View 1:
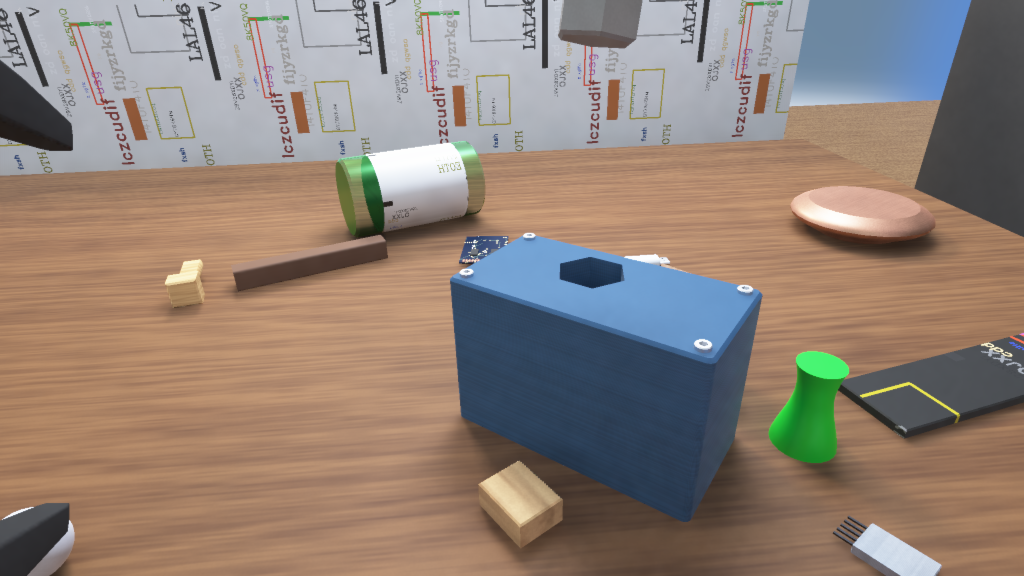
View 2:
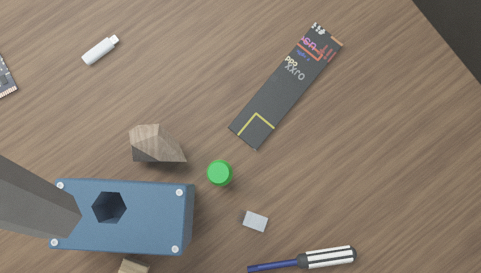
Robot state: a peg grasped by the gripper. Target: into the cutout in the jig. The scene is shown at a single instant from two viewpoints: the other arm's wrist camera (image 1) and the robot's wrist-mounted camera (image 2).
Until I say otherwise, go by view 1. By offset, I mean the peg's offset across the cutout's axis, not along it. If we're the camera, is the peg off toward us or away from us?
away from us
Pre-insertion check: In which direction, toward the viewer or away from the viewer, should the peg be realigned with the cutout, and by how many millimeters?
Toward the viewer, 2 mm
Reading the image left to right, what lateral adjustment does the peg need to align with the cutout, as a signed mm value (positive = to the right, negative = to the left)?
+2 mm
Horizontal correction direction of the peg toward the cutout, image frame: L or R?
R
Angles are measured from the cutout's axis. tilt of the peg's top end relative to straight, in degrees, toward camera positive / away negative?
-13°
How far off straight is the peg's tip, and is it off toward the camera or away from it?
13°, toward the camera
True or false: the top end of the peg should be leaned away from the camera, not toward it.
False
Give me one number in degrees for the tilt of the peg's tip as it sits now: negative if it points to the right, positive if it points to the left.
+7°
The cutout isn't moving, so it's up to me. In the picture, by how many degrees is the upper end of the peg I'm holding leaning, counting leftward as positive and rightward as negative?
-7°
